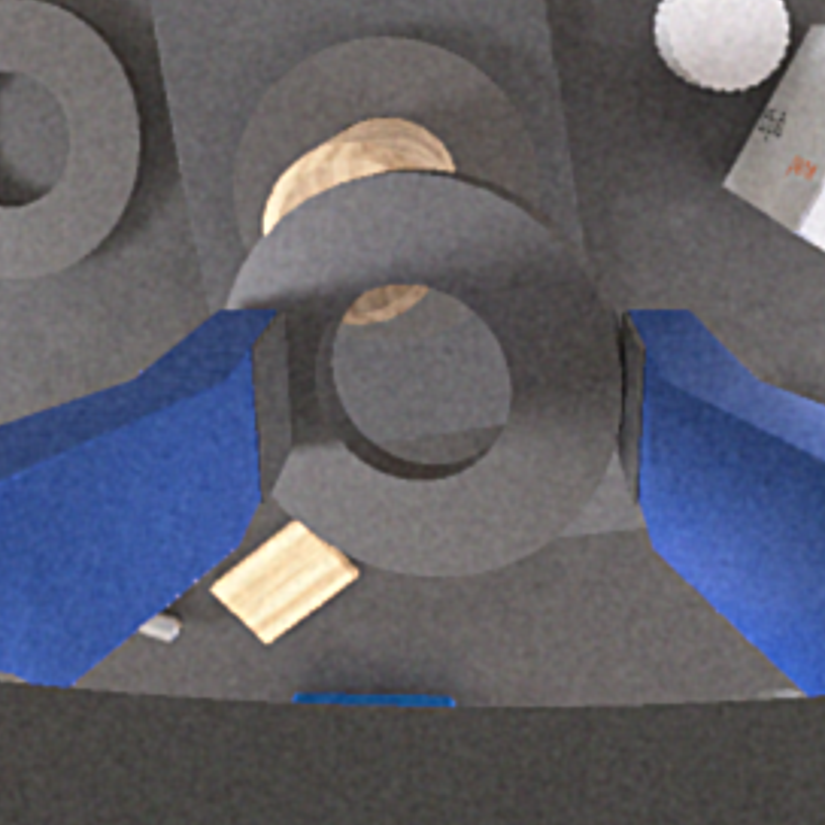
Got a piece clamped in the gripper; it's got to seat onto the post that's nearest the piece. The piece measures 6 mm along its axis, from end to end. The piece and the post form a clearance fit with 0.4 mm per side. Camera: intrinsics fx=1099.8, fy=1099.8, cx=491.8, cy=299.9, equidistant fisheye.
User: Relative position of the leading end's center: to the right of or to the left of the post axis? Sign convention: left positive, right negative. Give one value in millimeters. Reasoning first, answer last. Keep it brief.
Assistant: Leading end at (424, 371), post at (352, 237)
Gap along the axis ≈ 6.1 mm
Pushed straight on, it lands at (427, 357)
Its miss has a component of 72.3 px right
Scale that way ≈ 7.67 px/mm
Offset = 72.3 / 7.67 = 9.4 mm
So: -9.4

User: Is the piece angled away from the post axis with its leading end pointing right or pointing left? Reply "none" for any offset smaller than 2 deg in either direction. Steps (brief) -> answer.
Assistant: Leading end at (424, 371)
10 mm back along its center line: (399, 395)
If it were straight, that would be at (419, 396)
The difference has a component of 19.9 px left
At about 8.49 px/mm, that's 19.9 / 8.49 = 2.3 mm
Its tail end leans asin(2.3 / 10) = 13° that way, so its leading end points right
So: Right

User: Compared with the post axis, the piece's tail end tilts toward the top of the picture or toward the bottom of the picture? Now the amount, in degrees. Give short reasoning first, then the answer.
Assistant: Leading end at (424, 371)
10 mm back along its center line: (399, 395)
If it were straight, that would be at (419, 396)
The difference has a component of 1.0 px toward the top of the picture
At about 8.08 px/mm, that's 1.0 / 8.08 = 0.1 mm
Its tail end leans asin(0.1 / 10) = 1° that way, so its leading end points toward the bottom of the picture
So: Up, 1 deg

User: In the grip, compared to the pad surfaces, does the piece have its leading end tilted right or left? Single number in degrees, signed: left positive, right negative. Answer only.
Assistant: -14

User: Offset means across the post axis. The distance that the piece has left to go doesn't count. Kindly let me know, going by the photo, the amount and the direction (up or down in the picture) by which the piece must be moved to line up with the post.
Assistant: Up, 16.1 mm

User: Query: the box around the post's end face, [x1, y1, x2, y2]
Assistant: [275, 159, 430, 313]

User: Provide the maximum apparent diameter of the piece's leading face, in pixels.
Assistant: 403 px

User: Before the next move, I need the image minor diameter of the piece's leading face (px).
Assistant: 369 px

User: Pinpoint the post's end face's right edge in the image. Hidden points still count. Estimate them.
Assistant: (430, 237)

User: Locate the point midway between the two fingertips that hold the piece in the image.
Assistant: (452, 382)

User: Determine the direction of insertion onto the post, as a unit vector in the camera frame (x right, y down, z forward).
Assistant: [0.00, -0.23, 0.97]

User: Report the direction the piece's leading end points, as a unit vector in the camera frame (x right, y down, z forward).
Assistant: [0.23, -0.22, 0.95]
